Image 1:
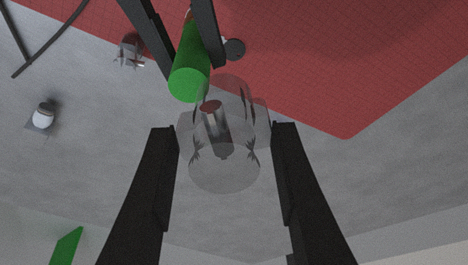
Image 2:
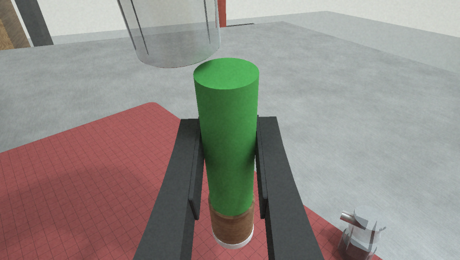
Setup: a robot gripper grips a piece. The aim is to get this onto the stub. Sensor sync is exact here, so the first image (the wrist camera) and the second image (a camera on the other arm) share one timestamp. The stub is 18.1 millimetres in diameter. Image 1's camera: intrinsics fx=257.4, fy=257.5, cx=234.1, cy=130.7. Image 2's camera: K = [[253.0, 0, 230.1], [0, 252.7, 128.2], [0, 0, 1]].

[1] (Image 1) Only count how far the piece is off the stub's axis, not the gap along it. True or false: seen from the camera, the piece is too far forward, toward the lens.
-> False
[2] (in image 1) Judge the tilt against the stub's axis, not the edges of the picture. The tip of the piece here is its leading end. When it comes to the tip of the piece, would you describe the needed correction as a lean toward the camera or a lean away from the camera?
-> Toward
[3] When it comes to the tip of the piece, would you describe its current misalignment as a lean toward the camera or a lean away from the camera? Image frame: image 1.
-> Away
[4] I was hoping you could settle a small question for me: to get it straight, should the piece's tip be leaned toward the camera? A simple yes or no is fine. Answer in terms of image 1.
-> Yes
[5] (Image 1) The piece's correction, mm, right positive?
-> -16 mm
